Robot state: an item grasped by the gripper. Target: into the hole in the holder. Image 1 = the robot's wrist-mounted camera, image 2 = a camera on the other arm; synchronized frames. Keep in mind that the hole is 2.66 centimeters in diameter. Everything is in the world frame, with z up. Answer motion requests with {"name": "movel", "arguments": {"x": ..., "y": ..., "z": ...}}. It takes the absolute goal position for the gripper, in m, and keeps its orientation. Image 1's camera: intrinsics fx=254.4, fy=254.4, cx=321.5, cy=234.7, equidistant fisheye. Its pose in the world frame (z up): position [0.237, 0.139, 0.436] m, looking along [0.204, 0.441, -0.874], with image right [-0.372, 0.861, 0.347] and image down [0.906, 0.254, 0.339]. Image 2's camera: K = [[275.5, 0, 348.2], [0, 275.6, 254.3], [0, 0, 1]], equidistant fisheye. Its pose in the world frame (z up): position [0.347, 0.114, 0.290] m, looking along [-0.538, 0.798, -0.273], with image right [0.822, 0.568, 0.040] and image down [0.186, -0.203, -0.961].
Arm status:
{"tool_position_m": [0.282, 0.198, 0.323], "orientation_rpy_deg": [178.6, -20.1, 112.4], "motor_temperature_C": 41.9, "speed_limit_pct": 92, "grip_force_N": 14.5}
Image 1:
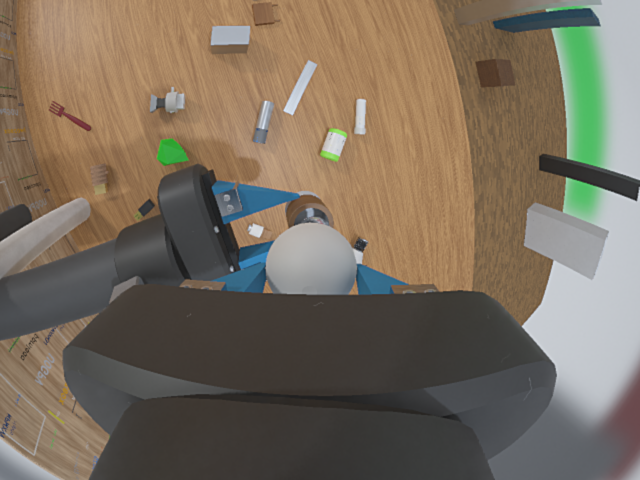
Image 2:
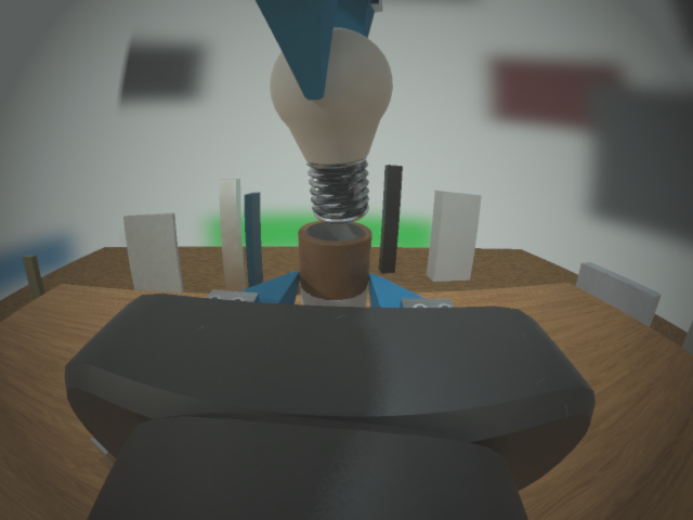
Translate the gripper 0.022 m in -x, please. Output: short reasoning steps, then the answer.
Now at [0.282, 0.198, 0.323]
Move by [-0.022, 0.000, 0.000]
x: 0.282 - 0.022 = 0.260
y: 0.198 + 0.000 = 0.198
z: 0.323 + 0.000 = 0.323
=> {"name": "movel", "arguments": {"x": 0.260, "y": 0.198, "z": 0.323}}
